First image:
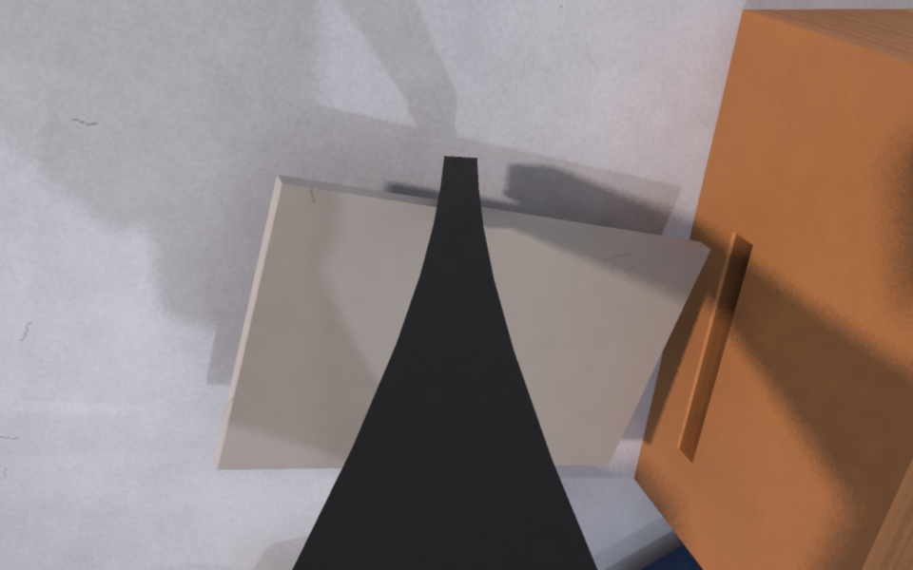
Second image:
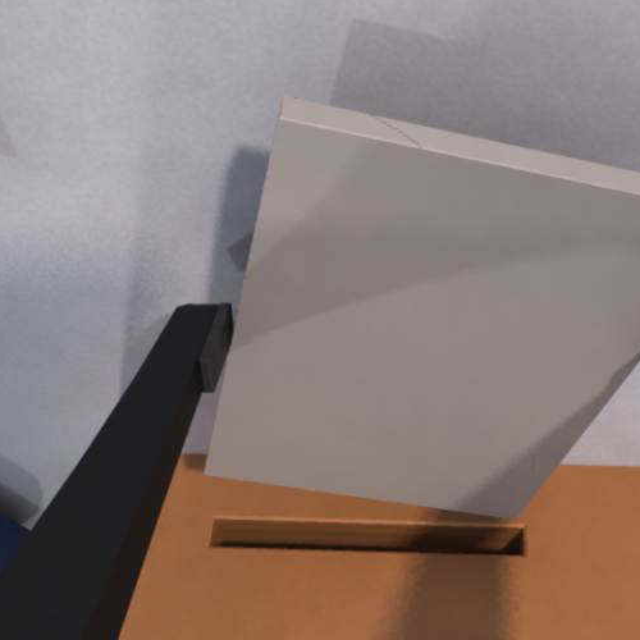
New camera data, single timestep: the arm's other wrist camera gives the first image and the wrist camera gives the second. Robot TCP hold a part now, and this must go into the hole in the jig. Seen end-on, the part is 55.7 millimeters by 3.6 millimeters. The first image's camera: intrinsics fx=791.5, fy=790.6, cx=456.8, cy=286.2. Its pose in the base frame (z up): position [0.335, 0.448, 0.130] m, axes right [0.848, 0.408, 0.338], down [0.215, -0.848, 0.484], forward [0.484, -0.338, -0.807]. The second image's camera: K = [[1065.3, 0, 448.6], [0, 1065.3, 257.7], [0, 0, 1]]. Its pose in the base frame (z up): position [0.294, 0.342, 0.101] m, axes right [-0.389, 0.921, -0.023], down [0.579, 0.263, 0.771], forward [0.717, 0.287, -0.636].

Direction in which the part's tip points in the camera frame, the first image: [0.88, 0.09, 0.46]
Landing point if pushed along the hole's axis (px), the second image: (367, 522)
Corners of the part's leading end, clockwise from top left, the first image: (700, 241), (711, 249), (609, 464), (601, 454)
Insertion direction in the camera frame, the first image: [0.94, -0.12, 0.32]
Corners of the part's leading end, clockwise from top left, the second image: (207, 456), (515, 501), (515, 520), (203, 475)
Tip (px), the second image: (364, 488)
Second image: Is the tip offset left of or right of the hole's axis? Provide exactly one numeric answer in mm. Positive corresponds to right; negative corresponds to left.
0.3
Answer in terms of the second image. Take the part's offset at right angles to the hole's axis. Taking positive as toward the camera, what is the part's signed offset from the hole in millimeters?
-2.7 mm
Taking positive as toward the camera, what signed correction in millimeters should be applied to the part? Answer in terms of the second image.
+2.7 mm
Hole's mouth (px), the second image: (367, 535)
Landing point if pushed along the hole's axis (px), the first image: (703, 350)
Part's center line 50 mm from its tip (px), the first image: (448, 346)
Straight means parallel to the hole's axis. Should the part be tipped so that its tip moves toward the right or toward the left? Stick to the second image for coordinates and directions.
Its tip should move toward the right.
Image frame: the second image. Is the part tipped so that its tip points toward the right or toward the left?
Its tip points toward the left.
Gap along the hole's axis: 13.2 mm
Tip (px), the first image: (652, 359)
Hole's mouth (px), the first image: (710, 357)
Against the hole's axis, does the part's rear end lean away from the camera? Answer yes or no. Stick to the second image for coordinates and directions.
No
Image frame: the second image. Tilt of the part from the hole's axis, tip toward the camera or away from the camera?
Away
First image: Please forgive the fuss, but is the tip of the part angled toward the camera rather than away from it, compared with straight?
No
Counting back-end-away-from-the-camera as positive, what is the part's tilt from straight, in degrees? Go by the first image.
-10 degrees
